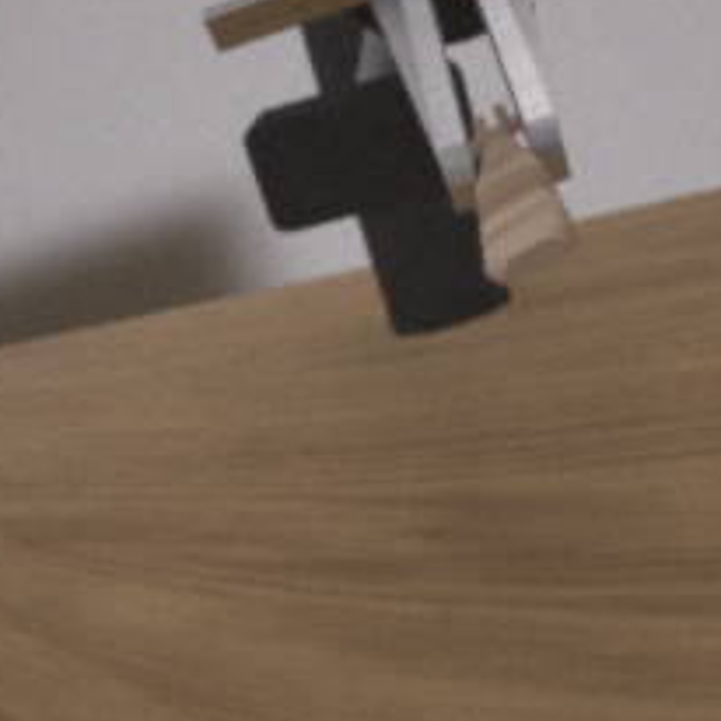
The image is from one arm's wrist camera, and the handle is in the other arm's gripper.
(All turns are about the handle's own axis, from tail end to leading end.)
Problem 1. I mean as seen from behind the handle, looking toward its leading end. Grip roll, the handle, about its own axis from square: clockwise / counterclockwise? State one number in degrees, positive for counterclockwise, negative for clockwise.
-15
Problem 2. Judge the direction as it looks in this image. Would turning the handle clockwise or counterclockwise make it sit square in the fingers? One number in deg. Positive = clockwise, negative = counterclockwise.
15
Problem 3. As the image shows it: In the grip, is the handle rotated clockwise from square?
No
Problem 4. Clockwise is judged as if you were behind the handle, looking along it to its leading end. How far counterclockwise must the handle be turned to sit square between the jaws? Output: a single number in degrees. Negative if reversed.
15
